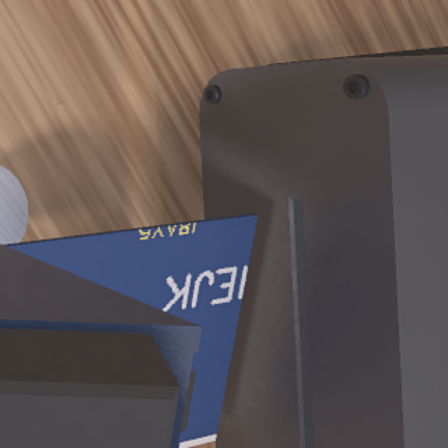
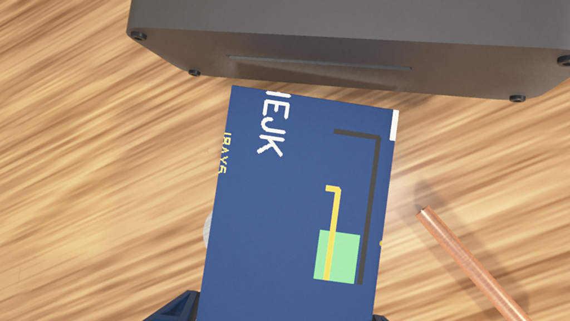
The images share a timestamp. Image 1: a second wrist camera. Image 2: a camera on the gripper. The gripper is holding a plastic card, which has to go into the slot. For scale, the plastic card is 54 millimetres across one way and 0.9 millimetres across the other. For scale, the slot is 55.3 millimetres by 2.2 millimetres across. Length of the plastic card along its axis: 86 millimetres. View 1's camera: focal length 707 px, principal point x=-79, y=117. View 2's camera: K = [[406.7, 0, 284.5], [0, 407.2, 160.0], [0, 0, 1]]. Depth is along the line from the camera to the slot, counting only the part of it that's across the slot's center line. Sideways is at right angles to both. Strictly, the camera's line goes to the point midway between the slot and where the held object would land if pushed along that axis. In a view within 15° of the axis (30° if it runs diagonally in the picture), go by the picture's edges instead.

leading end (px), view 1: x=234, y=332
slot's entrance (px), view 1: x=301, y=336
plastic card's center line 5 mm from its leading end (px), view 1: x=215, y=335
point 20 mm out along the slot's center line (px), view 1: x=222, y=352
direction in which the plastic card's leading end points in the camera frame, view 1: [0.94, -0.05, 0.33]
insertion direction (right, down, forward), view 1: [0.94, -0.05, 0.33]
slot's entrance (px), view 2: x=314, y=62
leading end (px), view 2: x=315, y=97
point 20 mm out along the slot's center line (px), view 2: x=304, y=127
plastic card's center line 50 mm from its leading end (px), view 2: x=293, y=254
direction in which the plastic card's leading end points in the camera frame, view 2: [0.14, -0.99, 0.06]
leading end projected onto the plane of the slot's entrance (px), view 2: x=319, y=71
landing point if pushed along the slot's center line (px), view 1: x=267, y=325
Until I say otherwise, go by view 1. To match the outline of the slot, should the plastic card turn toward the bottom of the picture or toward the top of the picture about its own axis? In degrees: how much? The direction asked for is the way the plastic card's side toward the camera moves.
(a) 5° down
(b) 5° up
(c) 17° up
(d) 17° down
c
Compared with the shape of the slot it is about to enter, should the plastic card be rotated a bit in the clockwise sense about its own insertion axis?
No
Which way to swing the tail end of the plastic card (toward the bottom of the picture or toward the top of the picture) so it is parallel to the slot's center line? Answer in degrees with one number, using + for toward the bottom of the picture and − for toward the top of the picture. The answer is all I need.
0
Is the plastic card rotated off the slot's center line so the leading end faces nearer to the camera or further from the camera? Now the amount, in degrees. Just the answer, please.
0°
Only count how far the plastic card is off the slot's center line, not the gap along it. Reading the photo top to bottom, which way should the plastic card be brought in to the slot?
Toward the bottom
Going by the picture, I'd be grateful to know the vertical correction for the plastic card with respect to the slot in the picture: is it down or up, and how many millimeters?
Down, 3.3 mm
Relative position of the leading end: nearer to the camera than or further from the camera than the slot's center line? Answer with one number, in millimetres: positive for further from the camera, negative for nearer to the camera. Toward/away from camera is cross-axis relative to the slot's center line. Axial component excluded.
8.4
